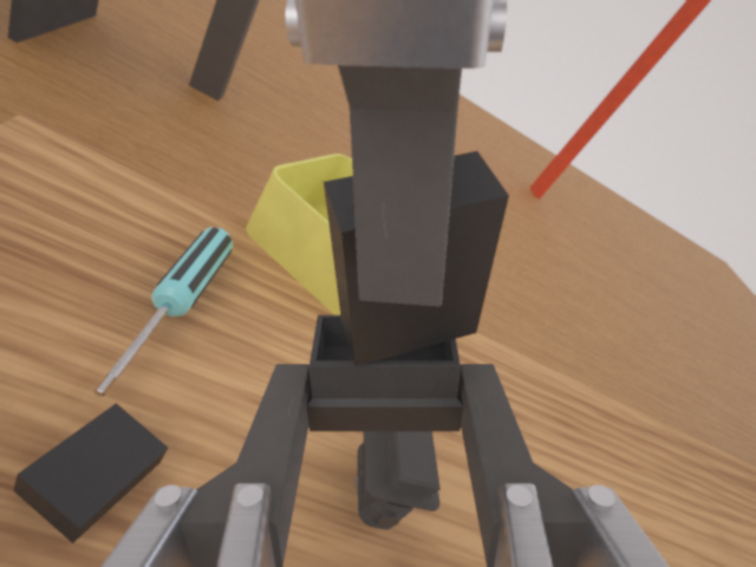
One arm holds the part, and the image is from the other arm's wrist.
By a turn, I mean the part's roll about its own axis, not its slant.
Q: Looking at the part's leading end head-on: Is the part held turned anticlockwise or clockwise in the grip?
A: Clockwise
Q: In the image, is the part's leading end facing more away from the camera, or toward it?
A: Away
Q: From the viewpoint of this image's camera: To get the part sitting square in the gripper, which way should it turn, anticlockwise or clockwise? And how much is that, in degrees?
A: 24° clockwise
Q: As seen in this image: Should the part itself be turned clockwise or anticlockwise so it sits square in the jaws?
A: Clockwise
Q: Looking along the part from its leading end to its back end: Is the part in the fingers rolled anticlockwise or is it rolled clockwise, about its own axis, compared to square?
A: Clockwise
